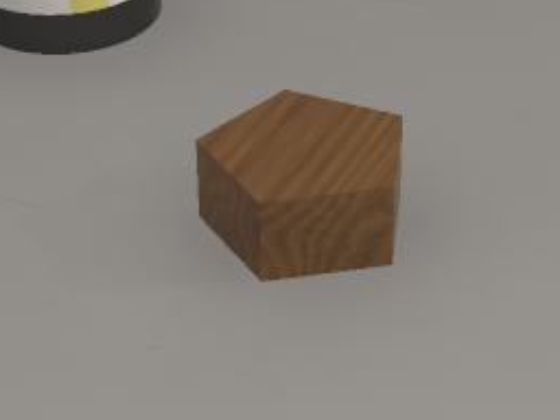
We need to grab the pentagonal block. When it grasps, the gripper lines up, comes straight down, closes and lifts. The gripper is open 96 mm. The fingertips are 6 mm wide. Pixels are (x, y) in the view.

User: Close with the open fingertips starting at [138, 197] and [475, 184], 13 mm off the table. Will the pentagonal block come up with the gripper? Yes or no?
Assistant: Yes
